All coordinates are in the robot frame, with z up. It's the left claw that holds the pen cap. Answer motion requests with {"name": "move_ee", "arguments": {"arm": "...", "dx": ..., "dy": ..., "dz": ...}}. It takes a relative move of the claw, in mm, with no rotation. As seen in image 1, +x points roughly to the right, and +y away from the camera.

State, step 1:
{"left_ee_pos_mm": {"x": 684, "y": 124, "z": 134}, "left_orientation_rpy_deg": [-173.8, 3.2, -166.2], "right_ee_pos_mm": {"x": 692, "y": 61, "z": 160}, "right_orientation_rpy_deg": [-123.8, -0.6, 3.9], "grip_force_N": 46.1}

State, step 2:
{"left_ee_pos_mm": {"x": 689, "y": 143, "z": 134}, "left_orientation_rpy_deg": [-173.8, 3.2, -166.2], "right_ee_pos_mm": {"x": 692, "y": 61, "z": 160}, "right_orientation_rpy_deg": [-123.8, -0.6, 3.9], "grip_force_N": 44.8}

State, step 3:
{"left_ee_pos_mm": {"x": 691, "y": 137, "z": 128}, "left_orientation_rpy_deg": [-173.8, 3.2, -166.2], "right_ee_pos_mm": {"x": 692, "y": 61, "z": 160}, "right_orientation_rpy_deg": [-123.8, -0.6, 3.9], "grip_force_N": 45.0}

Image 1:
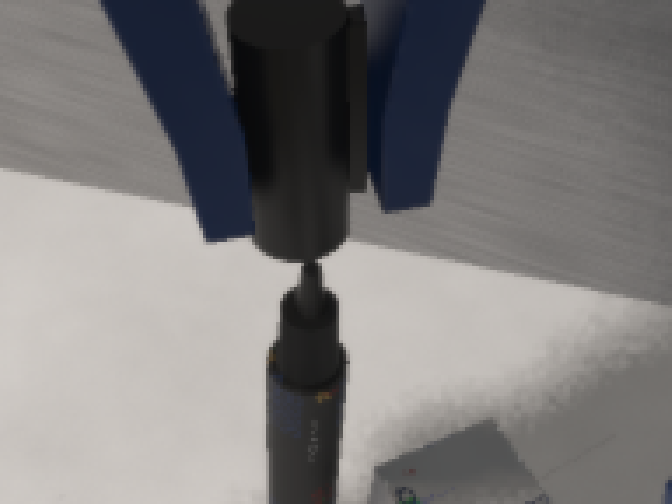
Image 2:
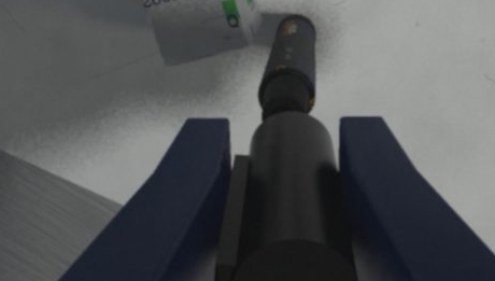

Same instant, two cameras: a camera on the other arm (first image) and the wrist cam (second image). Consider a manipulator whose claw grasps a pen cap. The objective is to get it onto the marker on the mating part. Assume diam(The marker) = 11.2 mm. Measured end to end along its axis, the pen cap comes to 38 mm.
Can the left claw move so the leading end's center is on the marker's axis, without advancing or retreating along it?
{"name": "move_ee", "arguments": {"arm": "left", "dx": 2, "dy": 3, "dz": 0}}
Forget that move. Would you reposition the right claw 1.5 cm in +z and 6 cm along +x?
{"name": "move_ee", "arguments": {"arm": "right", "dx": 60, "dy": 0, "dz": 15}}
